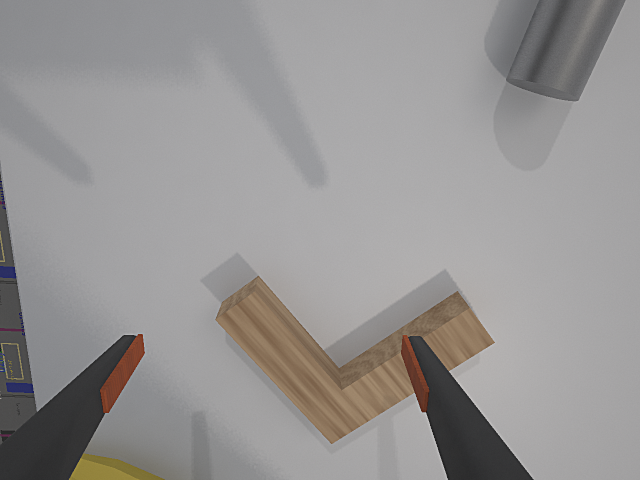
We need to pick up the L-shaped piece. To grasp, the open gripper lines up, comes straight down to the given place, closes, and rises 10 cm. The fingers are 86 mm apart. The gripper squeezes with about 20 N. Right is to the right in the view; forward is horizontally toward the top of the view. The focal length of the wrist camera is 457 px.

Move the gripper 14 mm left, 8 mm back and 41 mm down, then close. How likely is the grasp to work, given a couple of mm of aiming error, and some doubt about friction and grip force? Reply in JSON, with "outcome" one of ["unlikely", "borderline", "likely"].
{"outcome": "unlikely"}
